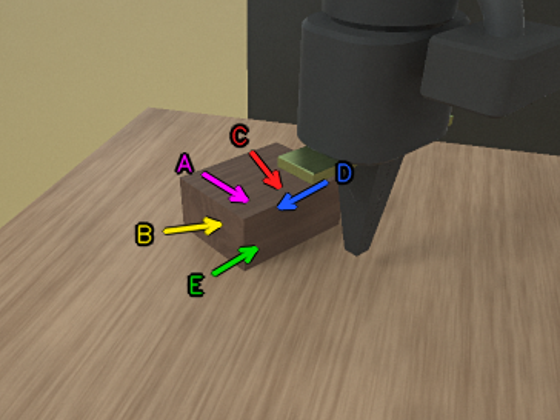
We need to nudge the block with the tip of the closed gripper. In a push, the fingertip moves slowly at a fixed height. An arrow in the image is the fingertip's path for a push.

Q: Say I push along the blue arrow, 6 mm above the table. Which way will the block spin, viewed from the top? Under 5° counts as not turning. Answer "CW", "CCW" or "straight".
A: straight
